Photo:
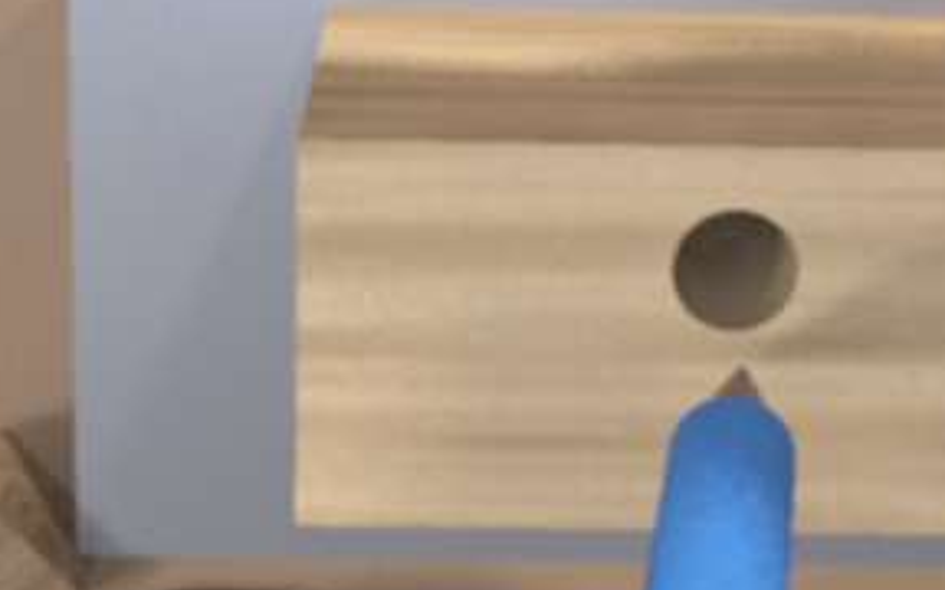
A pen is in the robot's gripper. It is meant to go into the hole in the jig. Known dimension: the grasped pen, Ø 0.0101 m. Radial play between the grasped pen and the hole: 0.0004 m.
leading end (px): [742, 372]
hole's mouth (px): [735, 270]
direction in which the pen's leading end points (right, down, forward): [0.13, -0.25, 0.96]
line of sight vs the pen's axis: 20°
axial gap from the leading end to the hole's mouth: 2.9 mm
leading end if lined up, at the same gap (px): [738, 280]
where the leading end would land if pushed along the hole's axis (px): [738, 362]

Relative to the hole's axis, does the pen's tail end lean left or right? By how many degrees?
left, 8°

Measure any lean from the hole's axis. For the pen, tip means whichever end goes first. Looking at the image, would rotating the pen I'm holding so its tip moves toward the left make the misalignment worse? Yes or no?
No

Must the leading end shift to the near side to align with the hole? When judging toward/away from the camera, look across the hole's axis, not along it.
yes

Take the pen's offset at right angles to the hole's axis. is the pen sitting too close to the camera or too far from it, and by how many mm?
too far from the camera, 8.0 mm
